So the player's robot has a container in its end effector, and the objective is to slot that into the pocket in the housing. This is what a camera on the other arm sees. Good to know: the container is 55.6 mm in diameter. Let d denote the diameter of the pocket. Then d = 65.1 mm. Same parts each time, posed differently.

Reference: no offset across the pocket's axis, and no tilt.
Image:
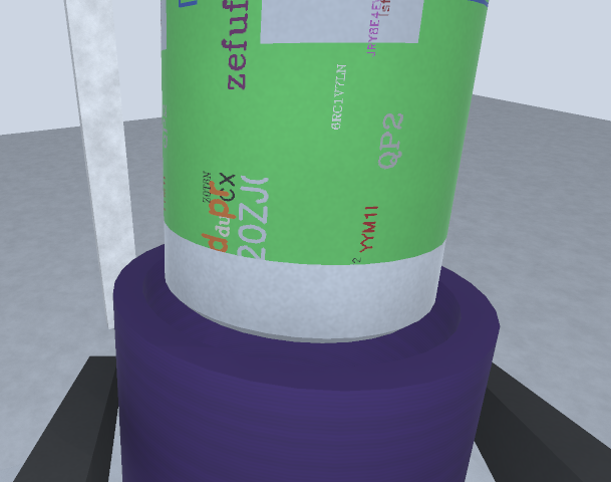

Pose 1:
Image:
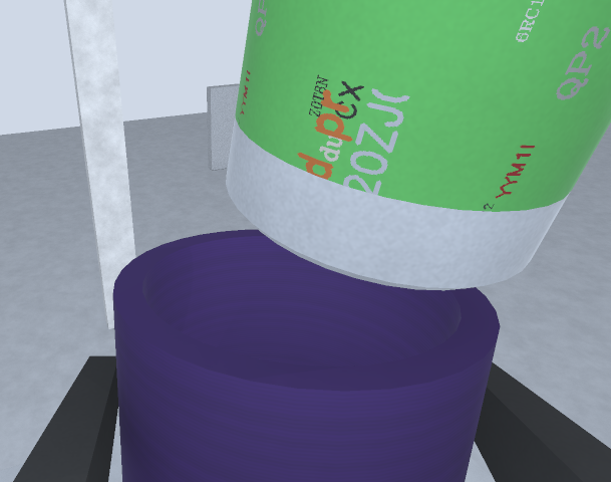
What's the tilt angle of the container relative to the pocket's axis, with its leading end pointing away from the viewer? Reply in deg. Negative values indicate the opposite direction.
12.2

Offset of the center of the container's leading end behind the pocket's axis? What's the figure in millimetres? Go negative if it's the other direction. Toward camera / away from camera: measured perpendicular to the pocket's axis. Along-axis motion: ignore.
-2.5

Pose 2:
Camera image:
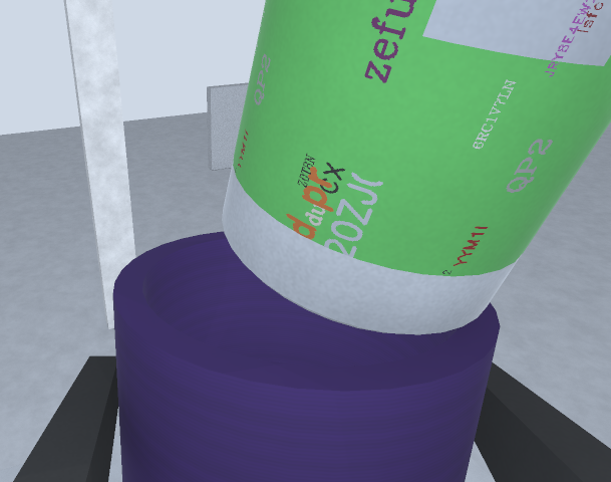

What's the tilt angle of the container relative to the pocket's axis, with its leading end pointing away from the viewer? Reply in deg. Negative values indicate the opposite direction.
14.6

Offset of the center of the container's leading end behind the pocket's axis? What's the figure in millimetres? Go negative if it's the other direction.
4.3

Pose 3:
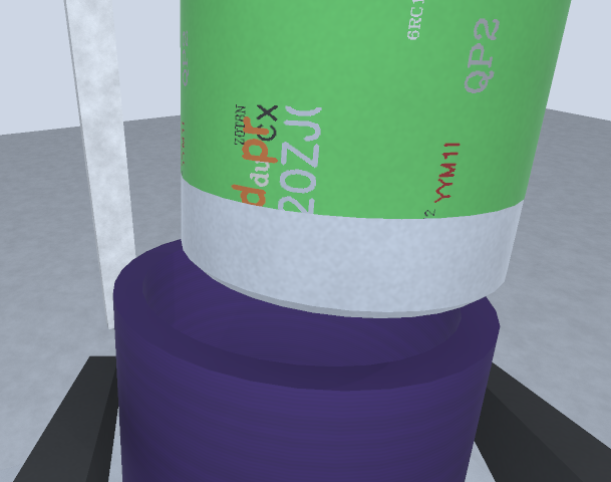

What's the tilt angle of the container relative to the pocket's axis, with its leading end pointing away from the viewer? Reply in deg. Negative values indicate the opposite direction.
0.8

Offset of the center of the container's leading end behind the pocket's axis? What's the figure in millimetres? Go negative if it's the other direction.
-10.8

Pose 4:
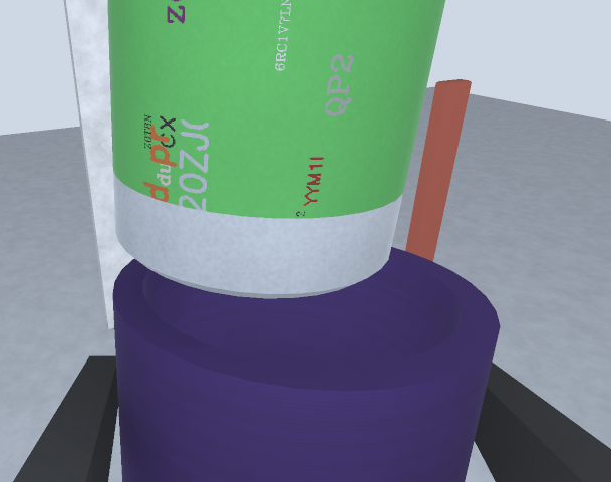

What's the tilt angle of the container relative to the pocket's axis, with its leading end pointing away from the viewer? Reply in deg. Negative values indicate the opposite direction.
5.1
